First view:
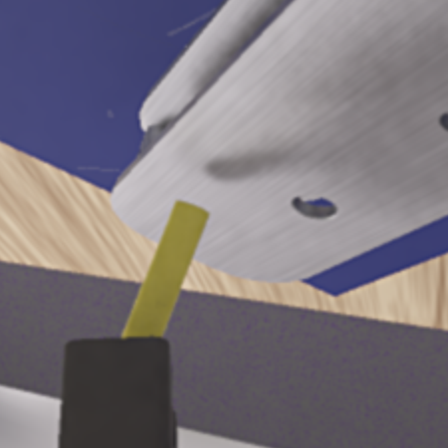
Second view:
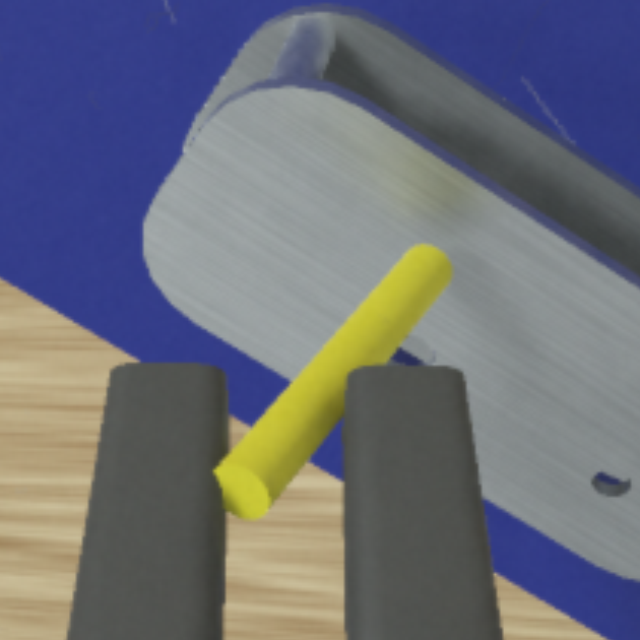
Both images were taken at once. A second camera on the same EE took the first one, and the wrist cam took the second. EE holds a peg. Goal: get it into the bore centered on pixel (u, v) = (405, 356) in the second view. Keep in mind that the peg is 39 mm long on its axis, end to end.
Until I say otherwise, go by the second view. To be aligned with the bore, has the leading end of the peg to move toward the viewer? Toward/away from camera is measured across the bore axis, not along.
No
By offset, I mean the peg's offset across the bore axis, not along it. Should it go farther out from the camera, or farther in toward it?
Farther out from the camera, 15.8 mm.
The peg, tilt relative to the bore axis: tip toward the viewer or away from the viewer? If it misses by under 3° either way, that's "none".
Away
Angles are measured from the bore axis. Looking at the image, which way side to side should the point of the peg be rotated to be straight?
Left
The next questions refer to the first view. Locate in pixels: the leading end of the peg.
[192, 207]
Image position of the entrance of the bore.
[314, 207]
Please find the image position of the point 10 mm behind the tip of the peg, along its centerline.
[166, 275]
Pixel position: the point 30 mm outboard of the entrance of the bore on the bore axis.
[256, 414]
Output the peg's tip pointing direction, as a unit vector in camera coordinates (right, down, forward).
[0.36, -0.93, -0.01]
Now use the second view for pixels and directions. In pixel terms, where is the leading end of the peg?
[427, 268]
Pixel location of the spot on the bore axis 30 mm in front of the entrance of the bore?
[356, 563]
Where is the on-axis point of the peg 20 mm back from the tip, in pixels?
[343, 368]
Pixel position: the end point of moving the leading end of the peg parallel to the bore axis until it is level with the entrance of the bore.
[434, 241]
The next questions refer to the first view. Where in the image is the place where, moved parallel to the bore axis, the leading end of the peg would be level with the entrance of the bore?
[201, 179]
